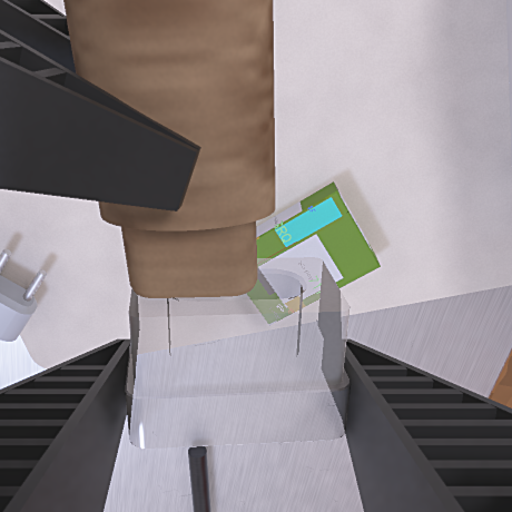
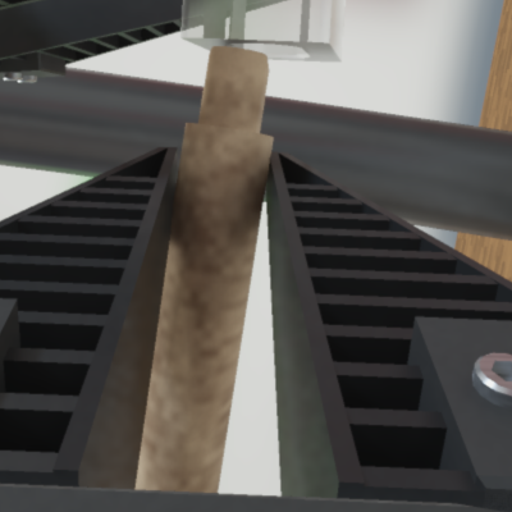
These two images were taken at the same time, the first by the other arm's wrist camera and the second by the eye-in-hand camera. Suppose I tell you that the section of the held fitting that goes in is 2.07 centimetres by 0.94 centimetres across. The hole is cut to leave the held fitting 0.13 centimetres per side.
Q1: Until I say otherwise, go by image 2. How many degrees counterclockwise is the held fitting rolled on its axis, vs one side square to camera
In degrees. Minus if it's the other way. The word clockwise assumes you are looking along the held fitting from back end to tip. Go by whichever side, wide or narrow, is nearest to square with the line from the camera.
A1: 5
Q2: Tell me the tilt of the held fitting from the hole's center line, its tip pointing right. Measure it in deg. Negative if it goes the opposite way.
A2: 5
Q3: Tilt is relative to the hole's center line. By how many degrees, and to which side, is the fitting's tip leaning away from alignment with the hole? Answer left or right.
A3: 5 degrees, right
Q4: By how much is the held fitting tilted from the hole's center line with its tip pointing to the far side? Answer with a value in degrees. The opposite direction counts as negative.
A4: 3
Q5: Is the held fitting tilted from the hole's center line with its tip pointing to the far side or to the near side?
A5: far side
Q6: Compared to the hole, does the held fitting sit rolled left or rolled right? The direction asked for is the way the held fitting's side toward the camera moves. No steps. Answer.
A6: right
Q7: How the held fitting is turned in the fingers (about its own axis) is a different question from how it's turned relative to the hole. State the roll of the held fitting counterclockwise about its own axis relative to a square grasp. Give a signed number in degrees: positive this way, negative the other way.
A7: 5
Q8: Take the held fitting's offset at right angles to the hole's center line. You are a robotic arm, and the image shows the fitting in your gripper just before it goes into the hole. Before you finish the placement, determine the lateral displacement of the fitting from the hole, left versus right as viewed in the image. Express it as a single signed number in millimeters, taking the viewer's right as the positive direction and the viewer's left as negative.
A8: -5 mm
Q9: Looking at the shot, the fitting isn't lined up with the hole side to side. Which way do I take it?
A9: Right
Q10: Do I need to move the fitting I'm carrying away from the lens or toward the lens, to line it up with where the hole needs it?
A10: I need to move it away from the lens.
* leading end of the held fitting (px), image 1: [194, 283]
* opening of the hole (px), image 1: [234, 284]
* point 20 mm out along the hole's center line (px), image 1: [236, 165]
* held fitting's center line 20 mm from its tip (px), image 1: [183, 163]
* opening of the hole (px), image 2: [269, 51]
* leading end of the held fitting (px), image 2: [241, 56]
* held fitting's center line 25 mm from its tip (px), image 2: [218, 203]
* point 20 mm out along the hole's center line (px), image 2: [262, 164]
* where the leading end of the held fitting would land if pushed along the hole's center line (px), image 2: [242, 46]
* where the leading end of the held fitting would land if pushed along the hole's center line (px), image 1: [194, 293]
